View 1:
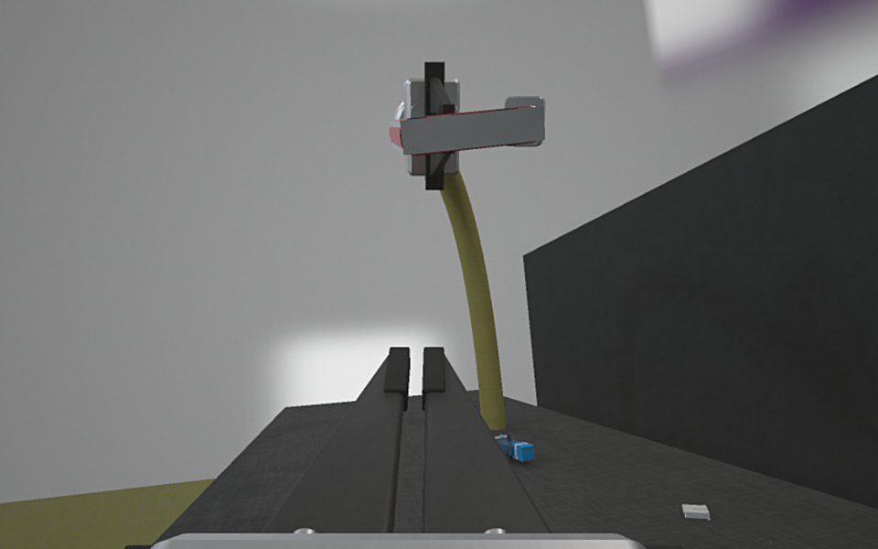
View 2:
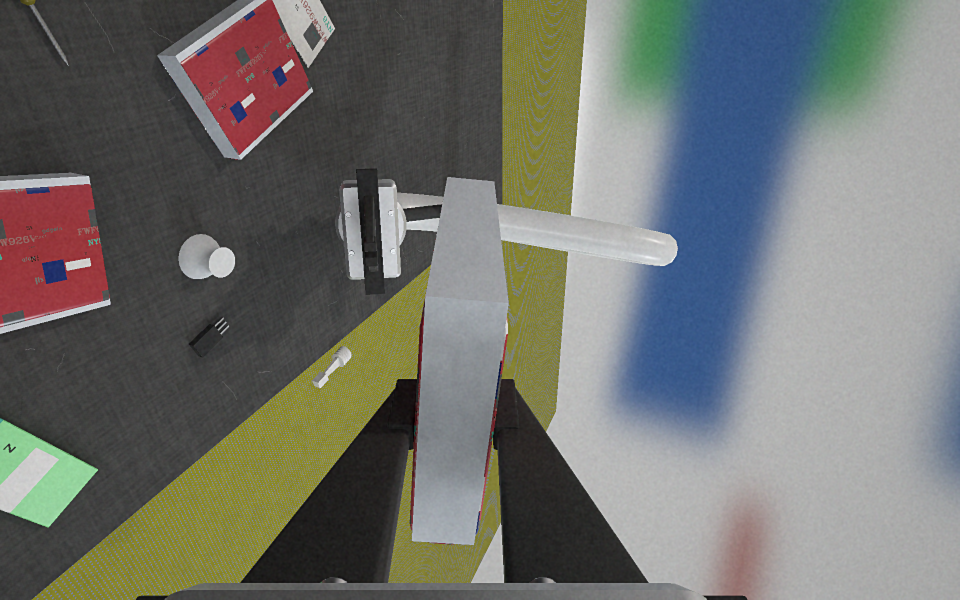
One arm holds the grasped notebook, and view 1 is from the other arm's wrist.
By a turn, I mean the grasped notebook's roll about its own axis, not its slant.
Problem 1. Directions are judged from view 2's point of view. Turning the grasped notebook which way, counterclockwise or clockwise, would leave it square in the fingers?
counterclockwise
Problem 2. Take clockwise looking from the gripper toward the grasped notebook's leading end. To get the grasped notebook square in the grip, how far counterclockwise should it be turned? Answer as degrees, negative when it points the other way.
5
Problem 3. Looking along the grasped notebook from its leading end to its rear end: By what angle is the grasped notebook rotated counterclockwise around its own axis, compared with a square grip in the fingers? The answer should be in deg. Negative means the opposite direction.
5
